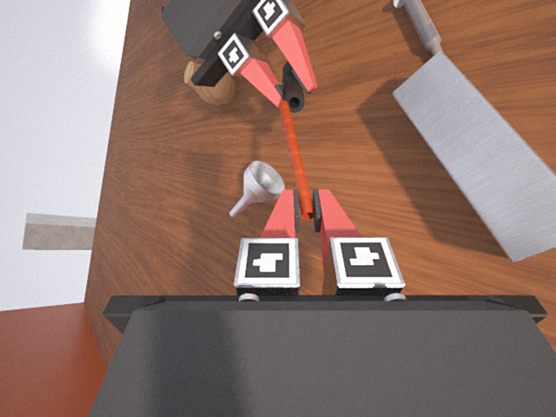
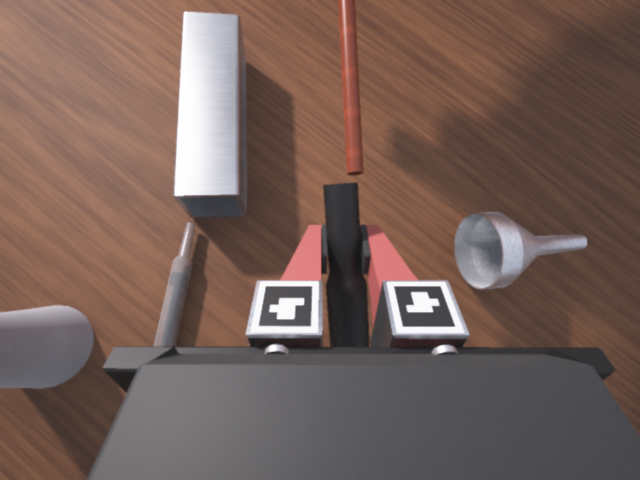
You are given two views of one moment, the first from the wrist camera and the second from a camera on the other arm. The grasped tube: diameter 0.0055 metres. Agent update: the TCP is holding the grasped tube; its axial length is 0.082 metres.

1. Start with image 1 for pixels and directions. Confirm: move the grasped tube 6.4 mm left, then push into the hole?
No. That move goes the wrong way. Tilt the grasped tube's rear end 7° left and 10° closer to the camera, pivoting on its leading end. Shift the grasped tube 6.4 mm right. Then push it straight in.
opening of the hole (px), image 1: [294, 102]
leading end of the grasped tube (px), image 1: [283, 105]
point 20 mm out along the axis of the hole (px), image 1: [295, 116]
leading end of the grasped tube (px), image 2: [355, 173]
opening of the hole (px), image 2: [340, 183]
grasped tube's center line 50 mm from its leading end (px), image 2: [347, 22]
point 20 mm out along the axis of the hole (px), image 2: [336, 122]
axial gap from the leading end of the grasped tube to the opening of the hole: 3.0 mm
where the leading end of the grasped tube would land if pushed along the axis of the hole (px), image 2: [355, 182]
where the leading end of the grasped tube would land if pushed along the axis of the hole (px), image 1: [283, 103]
